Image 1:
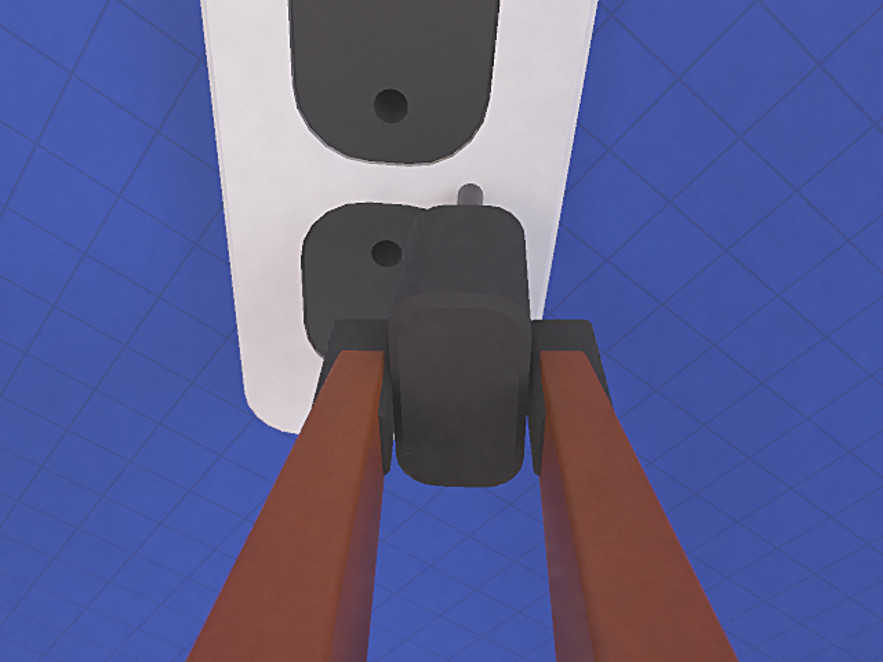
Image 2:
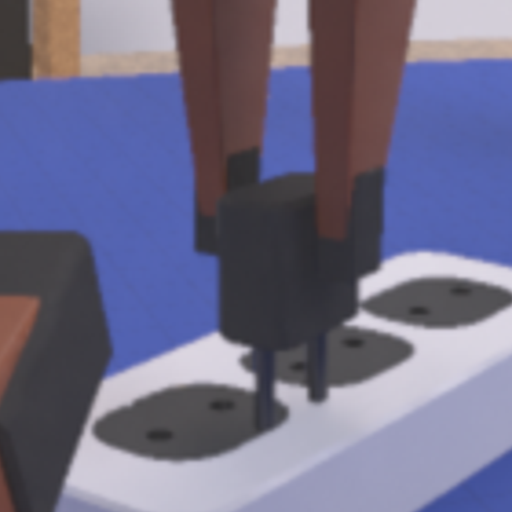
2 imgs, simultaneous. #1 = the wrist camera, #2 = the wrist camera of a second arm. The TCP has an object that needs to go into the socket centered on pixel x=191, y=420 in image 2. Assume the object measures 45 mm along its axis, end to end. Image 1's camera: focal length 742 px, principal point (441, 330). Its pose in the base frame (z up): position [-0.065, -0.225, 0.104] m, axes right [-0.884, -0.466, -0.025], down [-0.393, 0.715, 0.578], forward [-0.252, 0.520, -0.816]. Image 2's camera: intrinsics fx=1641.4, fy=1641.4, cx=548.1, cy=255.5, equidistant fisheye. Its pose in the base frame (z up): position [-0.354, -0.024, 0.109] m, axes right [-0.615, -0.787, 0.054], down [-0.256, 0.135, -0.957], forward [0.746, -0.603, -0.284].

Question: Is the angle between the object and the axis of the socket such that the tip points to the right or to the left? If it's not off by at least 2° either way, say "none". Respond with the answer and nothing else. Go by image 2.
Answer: none
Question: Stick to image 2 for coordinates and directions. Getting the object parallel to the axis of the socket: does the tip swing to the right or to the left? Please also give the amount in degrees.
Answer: 1° left
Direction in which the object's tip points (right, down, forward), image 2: [-0.03, 0.97, 0.24]
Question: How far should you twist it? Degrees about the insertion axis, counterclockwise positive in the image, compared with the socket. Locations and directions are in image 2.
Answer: -5
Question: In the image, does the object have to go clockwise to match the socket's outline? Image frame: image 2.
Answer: Yes.
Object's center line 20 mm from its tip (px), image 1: (466, 302)
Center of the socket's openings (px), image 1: (385, 298)
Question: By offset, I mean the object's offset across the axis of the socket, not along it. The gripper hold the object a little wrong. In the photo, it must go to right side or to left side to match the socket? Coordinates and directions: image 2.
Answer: Left side
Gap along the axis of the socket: 0.6 mm
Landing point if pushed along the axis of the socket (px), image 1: (470, 242)
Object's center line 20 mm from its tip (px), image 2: (291, 315)
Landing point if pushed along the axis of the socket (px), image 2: (292, 417)
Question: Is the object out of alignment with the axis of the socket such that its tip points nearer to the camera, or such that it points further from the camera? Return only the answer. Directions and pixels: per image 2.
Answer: Nearer
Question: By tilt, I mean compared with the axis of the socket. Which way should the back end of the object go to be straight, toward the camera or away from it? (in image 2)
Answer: Toward the camera, by 3°.
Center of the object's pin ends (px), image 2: (292, 414)
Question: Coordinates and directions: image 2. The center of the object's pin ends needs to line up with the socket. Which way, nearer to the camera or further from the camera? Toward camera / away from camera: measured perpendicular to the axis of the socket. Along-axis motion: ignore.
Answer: Nearer
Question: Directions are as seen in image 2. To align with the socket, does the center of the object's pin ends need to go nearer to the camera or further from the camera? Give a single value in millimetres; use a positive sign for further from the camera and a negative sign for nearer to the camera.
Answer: -1.0
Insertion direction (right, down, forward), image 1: [0.02, -0.58, 0.82]
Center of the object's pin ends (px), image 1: (470, 244)
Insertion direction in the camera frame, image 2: [-0.05, 0.96, 0.28]
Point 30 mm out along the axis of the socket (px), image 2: (188, 271)
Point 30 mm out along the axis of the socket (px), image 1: (368, 403)
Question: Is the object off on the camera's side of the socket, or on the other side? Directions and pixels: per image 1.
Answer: the camera's side
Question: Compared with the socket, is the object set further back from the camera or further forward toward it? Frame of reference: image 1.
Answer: Further forward
